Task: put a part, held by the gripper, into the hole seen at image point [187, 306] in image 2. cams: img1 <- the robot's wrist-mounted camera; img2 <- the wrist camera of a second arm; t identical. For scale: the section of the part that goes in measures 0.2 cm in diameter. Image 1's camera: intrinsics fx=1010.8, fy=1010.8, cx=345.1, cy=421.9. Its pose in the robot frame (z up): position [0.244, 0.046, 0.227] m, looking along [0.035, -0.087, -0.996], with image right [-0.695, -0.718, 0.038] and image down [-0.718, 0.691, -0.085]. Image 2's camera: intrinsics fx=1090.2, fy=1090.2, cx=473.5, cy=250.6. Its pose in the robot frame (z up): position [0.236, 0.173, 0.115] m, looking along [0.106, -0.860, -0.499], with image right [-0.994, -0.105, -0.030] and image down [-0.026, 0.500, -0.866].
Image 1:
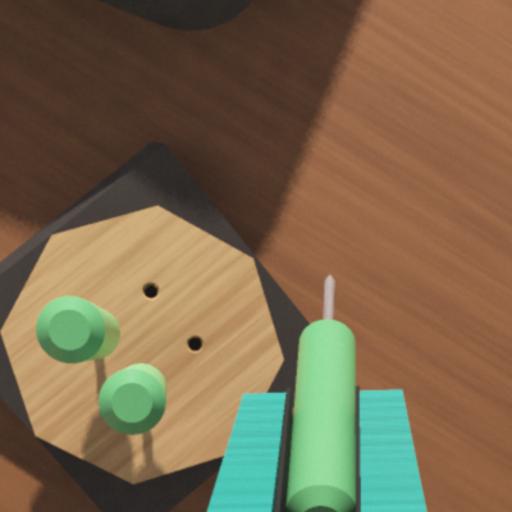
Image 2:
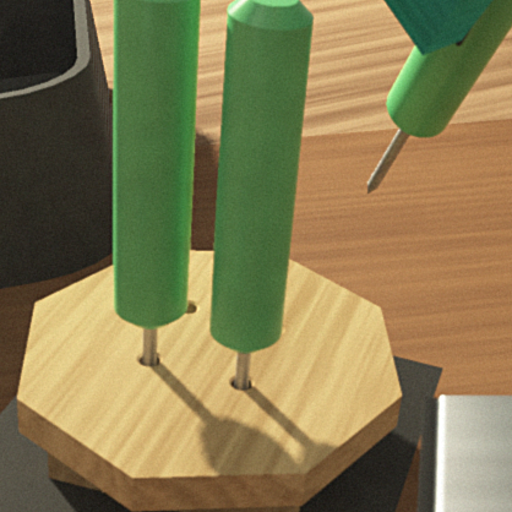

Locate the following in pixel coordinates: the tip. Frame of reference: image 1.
(329, 275)
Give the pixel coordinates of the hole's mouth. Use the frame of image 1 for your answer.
(150, 291)
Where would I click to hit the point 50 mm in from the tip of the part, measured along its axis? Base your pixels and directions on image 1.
(324, 419)
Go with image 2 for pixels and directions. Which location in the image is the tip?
(368, 192)
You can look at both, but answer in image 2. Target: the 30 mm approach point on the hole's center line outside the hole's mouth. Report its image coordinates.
(195, 132)
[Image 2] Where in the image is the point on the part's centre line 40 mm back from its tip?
(448, 59)
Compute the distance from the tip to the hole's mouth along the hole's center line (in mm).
10.6 mm
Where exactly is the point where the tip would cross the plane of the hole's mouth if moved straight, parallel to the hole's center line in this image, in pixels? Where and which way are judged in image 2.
(360, 245)
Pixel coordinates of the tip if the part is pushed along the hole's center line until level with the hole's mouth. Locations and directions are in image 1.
(321, 278)
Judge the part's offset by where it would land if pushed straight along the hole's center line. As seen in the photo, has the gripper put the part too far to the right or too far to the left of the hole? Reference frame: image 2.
It has put it too far to the right.
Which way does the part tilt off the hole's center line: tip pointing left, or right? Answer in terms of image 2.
Left
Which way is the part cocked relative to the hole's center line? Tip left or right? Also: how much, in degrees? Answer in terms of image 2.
Left, 10 deg
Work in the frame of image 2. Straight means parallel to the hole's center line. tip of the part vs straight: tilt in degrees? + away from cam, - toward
+31°
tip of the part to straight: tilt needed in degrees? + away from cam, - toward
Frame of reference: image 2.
-31°
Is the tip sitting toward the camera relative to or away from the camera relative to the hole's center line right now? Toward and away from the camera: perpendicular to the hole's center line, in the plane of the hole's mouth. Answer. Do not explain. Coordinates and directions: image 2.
Away
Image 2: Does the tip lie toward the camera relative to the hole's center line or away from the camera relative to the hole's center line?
Away
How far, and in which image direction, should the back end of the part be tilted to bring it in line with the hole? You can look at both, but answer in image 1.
9° to the right
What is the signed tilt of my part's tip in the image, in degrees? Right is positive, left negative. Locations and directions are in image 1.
9°
